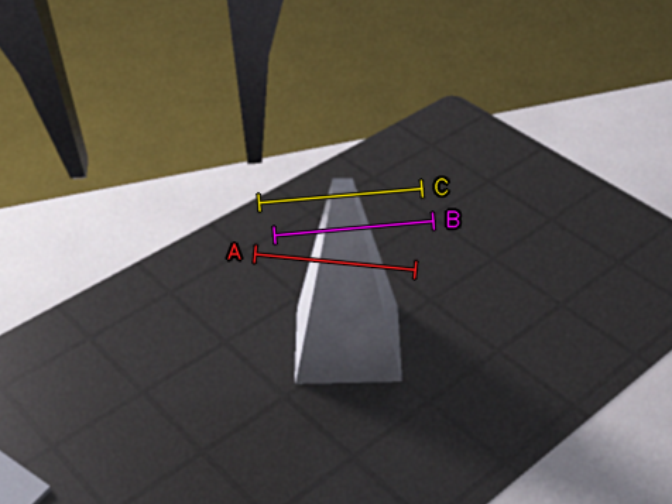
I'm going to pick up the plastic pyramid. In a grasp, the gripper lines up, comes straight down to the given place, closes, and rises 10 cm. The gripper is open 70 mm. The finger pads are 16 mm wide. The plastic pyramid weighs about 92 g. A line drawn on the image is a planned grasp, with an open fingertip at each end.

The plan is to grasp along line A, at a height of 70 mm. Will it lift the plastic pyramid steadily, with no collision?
No.
